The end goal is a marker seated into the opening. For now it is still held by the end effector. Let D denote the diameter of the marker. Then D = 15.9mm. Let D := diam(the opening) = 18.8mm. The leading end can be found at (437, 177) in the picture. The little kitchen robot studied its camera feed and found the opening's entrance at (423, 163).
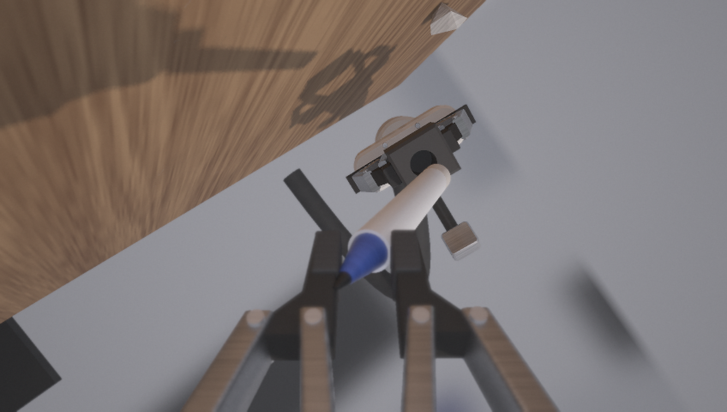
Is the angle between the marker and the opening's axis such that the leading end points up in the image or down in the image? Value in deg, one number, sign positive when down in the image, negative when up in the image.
-5
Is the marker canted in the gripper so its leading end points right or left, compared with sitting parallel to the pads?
right
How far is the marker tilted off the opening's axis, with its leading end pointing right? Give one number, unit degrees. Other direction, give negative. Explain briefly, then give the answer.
Leading end at (437, 177)
50 mm back along its center line: (415, 200)
If it were straight, that would be at (455, 193)
The difference has a component of 38.1 px left
At about 2.12 px/mm, that's 38.1 / 2.12 = 18.0 mm
Its rear end leans asin(18.0 / 50) = 21° that way, so its leading end points right
So: 21
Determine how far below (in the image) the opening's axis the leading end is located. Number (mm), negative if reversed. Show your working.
Leading end at (437, 177), opening at (423, 163)
Gap along the axis ≈ 48.9 mm
Pushed straight in, it lands at (425, 166)
Its miss has a component of 2.9 px down in the image
Scale that way ≈ 1.44 px/mm
Offset = 2.9 / 1.44 = 2.0 mm
So: 2.0
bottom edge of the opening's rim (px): (423, 177)
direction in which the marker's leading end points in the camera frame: [0.36, -0.29, 0.89]
